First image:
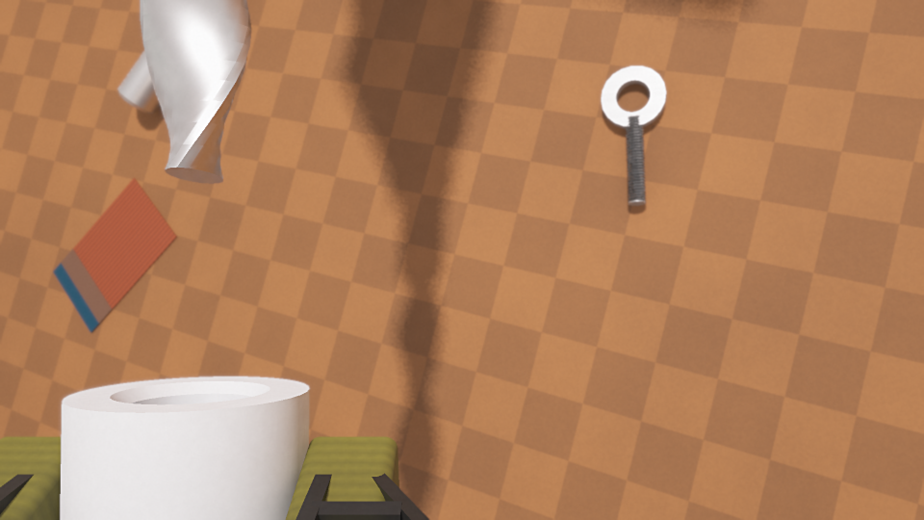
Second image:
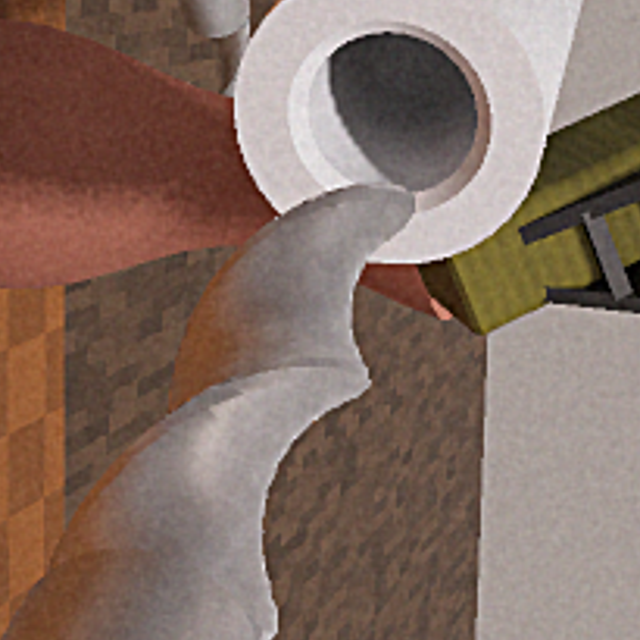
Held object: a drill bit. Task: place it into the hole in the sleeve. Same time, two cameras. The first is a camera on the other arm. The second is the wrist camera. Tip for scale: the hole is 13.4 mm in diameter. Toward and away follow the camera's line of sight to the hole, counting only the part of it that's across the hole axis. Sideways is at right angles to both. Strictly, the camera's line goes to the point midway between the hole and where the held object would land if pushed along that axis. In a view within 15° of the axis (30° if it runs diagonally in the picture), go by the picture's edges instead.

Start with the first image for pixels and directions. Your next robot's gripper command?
It's lined up and straight, so slide it straight in.
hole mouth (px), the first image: [193, 391]
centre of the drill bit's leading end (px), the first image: [195, 176]
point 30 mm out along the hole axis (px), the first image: [196, 112]
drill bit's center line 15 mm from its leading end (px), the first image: [197, 38]
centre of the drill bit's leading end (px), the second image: [340, 225]
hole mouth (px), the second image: [390, 119]
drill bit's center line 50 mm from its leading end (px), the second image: [165, 595]
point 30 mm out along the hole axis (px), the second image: [322, 262]
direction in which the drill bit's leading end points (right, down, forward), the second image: [-0.01, -0.40, 0.92]
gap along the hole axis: 23 mm
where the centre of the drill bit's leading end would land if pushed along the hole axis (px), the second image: [390, 119]
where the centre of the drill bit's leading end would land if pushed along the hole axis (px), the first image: [193, 391]
